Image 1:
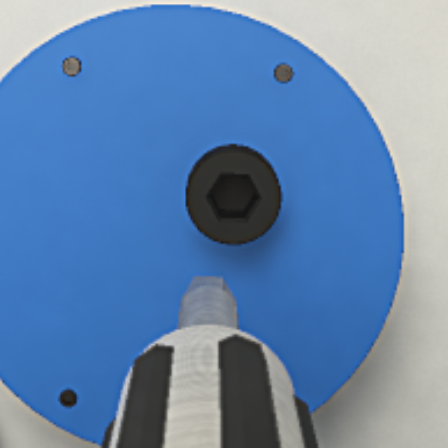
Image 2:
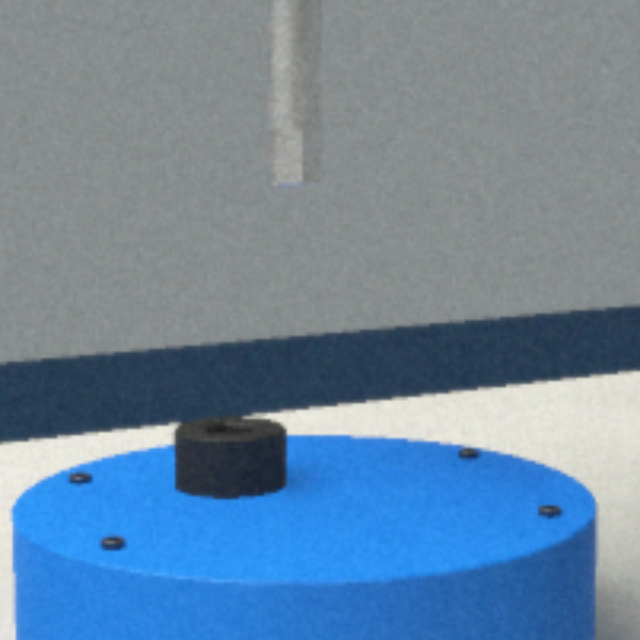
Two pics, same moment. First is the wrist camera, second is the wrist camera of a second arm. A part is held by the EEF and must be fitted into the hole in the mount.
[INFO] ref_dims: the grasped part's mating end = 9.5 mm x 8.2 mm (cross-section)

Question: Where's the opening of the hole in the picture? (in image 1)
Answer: (233, 197)
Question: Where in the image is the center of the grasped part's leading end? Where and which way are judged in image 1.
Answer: (208, 299)
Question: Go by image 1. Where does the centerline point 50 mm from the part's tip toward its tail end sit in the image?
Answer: (208, 391)
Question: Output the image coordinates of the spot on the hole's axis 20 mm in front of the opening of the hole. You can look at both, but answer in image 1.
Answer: (235, 214)
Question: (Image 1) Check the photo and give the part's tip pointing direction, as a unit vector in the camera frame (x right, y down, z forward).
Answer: [-0.01, -0.24, 0.97]
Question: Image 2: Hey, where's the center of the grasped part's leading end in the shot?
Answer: (294, 185)
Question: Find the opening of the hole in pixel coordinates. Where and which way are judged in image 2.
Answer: (230, 427)
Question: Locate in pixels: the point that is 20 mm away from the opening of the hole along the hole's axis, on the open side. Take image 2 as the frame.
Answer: (229, 317)
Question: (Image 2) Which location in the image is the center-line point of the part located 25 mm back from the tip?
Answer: (294, 39)
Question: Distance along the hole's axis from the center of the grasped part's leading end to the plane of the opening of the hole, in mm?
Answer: 43.6 mm
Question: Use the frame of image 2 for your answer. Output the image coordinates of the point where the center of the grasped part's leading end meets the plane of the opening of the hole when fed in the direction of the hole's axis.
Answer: (296, 429)
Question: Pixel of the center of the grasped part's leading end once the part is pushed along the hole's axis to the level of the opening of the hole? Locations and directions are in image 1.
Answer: (208, 249)
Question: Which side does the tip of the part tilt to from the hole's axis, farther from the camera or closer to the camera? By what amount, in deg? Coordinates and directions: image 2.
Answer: 0°
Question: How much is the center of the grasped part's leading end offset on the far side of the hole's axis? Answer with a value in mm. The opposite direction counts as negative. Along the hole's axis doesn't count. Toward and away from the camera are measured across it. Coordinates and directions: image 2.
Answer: -2.5
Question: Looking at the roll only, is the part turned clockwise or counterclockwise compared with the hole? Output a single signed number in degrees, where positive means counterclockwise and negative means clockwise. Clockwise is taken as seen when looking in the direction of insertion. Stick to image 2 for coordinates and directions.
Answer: 2
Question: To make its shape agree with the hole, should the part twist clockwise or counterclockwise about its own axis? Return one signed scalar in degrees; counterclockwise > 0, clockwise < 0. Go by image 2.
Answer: -2
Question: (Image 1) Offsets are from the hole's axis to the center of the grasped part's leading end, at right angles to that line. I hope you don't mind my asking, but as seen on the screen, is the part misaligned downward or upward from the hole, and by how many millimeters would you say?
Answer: Downward, 10.8 mm
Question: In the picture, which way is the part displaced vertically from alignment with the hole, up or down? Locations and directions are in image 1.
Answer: Down
